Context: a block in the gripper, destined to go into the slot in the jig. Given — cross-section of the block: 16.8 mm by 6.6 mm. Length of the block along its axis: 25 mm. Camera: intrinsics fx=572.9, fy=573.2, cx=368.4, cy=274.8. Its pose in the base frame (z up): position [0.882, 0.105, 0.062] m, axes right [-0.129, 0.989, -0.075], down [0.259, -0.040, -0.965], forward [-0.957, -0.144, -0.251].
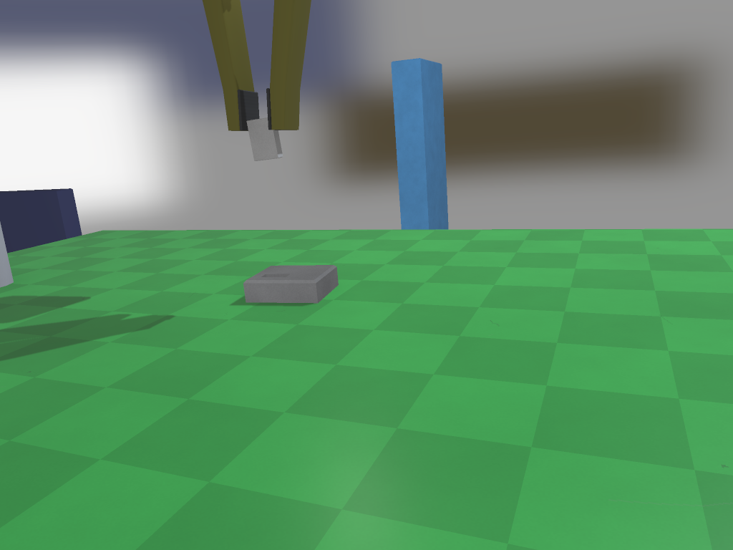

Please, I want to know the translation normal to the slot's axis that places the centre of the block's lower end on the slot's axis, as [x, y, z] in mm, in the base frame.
[0.6, -4.4, 0.0]
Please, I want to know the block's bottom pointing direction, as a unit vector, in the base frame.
[-0.03, 0.06, -1.00]
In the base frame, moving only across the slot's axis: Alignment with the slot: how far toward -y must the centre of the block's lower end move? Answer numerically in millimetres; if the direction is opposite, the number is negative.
+4.4
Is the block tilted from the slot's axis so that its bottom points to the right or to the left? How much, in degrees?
4° right
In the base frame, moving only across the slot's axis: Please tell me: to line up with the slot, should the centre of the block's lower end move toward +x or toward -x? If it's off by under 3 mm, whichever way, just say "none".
none
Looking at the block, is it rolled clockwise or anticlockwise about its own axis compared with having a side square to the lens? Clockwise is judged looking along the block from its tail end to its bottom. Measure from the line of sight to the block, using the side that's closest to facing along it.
Clockwise
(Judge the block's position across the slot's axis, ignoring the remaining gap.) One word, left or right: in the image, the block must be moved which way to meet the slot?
left
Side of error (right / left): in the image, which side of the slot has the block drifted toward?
Right
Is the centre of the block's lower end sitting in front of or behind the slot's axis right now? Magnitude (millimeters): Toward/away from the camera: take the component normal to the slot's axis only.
Can't tell exactly from this view: somewhere between 5.0 mm in front and 8.0 mm behind. A closer look or another angle would help.
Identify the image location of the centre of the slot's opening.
(275, 275)
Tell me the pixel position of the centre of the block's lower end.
(268, 159)
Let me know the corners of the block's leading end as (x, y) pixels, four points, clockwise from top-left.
(254, 161), (259, 160), (283, 157), (278, 158)
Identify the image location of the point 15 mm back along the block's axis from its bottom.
(264, 134)
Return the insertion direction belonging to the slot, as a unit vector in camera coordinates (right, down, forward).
[0.08, 0.97, 0.25]
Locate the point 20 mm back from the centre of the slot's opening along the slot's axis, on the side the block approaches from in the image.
(272, 245)
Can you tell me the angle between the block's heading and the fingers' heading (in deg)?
8
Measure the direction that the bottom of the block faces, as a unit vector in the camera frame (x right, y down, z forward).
[0.14, 0.95, 0.27]
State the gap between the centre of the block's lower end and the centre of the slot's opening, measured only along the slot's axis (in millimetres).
74.6
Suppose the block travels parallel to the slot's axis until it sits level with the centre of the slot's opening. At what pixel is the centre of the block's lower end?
(282, 275)
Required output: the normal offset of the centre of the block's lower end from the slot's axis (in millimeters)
4.4
